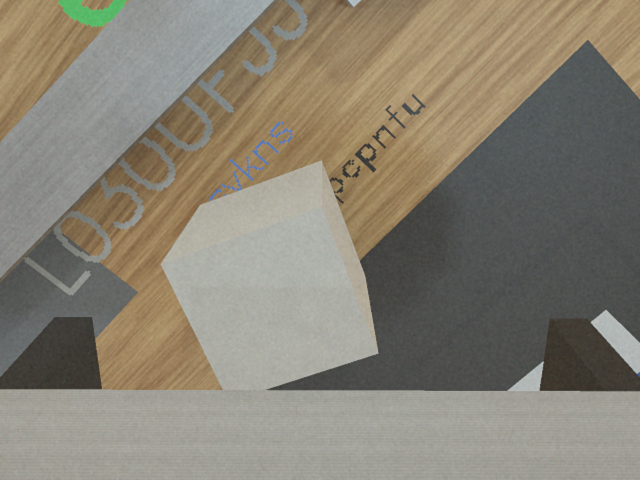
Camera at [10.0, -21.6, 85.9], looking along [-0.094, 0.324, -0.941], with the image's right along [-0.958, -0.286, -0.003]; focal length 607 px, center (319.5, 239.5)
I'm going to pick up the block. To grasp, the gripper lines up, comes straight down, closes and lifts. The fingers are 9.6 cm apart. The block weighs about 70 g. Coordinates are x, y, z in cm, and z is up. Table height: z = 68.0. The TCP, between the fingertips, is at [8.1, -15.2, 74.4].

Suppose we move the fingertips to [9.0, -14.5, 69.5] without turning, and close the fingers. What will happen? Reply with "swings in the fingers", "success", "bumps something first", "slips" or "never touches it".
success
